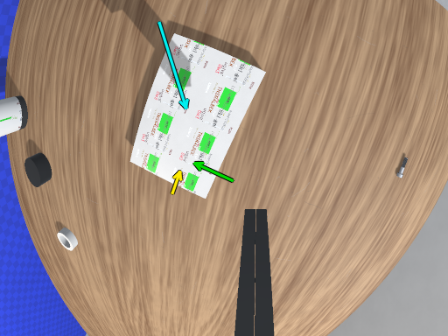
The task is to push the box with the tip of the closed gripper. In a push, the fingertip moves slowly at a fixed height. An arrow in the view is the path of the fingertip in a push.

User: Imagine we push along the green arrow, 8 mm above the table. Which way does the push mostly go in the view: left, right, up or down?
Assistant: left

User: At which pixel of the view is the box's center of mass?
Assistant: (191, 117)

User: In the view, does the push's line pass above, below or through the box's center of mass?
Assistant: Below it

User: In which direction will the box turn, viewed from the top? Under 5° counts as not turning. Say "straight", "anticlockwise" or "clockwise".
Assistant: clockwise
